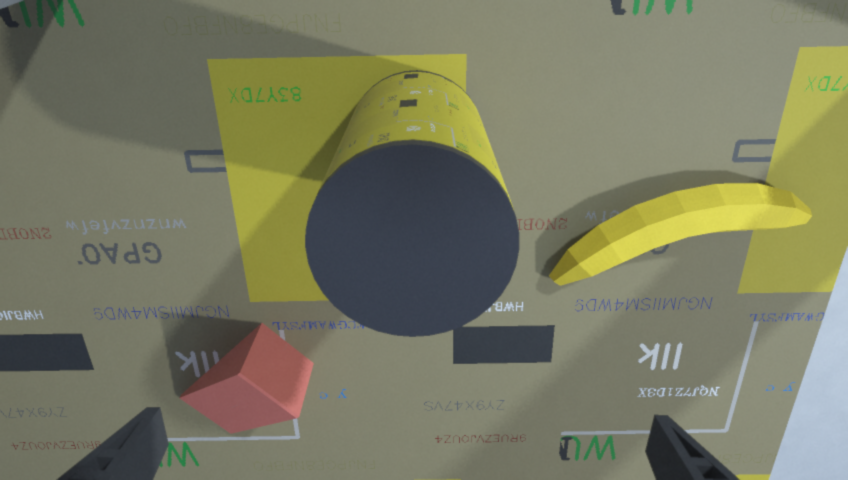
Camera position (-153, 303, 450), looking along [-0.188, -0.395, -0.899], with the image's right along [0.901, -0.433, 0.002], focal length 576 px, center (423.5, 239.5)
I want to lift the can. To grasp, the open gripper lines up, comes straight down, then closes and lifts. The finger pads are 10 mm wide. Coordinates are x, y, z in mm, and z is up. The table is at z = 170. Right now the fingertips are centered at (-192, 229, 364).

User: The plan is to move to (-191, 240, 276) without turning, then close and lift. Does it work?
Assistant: Yes.

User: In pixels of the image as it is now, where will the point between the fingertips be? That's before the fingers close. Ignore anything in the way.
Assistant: (401, 206)

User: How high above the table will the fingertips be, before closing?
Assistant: 106 mm

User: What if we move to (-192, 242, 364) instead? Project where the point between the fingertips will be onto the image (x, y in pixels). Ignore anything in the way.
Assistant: (377, 382)

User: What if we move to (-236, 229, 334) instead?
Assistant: (260, 398)

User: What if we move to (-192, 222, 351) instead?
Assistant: (423, 405)

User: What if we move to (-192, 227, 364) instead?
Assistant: (412, 435)

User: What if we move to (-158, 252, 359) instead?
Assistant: (520, 255)

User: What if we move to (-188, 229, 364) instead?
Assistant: (429, 422)
